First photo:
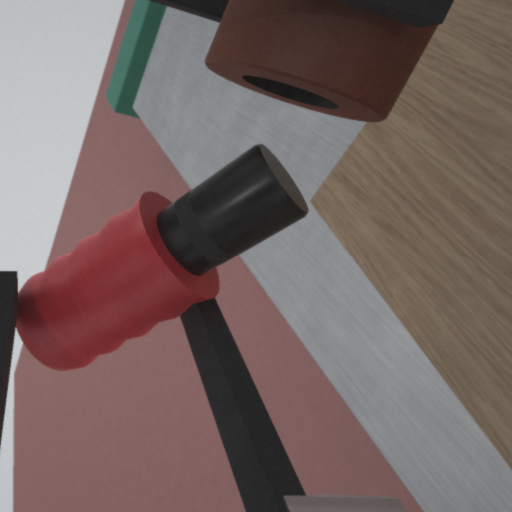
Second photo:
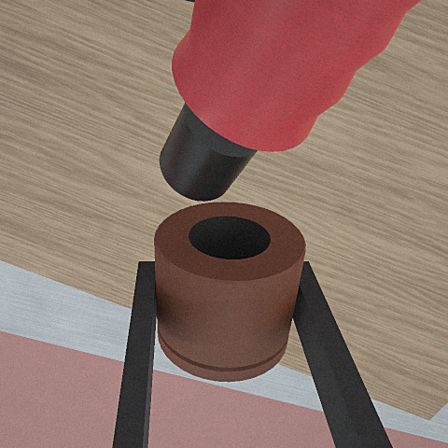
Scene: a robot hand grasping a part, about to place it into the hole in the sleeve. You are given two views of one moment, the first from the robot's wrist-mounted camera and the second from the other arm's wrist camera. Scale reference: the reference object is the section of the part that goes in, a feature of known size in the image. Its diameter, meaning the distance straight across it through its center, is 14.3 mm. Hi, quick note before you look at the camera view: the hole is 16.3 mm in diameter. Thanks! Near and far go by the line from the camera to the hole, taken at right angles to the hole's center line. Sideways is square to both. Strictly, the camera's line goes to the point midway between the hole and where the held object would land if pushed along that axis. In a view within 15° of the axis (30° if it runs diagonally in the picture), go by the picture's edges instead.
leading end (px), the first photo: [284, 177]
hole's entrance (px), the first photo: [289, 92]
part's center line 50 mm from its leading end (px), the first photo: [73, 312]
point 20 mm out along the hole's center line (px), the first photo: [235, 203]
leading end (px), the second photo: [194, 170]
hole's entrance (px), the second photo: [229, 236]
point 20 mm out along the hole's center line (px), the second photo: [236, 138]
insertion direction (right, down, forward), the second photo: [0.00, 0.81, 0.59]
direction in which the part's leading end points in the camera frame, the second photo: [-0.35, 0.42, 0.84]
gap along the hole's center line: 12.9 mm
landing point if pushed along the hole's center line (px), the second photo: [192, 229]
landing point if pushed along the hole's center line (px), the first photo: [324, 98]

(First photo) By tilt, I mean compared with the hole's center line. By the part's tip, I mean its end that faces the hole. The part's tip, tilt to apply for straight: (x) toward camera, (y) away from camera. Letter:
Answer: y

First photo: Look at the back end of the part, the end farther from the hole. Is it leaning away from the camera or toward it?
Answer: Away

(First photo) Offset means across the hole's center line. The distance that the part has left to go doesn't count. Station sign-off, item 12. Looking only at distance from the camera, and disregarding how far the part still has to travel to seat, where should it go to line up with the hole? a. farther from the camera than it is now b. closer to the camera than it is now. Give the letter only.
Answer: a

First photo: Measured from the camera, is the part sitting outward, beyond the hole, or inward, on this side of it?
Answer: Inward
